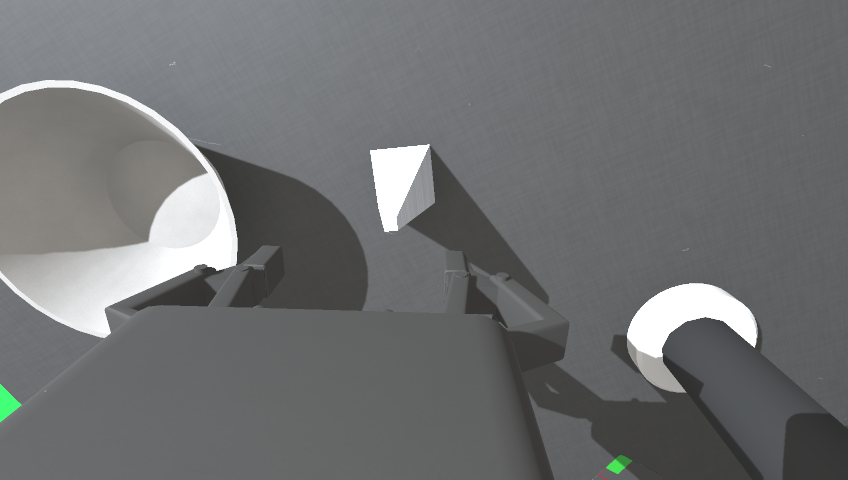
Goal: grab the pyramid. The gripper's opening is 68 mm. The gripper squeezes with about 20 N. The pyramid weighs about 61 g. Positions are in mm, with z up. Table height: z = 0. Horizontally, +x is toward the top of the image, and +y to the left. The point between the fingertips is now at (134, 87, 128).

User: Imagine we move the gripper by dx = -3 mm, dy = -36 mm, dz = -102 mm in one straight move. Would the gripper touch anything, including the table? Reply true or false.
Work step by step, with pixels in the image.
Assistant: Path of the gripper's tip: (363, 263) to (442, 203)
Height above the table: 128 mm to 26 mm
After 92 mm, a finger hits the pyramid at (378, 199).
Answer: true

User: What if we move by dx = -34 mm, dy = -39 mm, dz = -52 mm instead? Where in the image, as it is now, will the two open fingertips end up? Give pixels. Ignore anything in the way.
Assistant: (388, 278) and (507, 282)

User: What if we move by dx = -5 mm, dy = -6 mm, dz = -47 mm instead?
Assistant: (324, 234) and (450, 238)

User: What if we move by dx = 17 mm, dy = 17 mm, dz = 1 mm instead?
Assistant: (236, 223) and (401, 228)

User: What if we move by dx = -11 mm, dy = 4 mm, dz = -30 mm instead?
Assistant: (297, 256) and (432, 260)
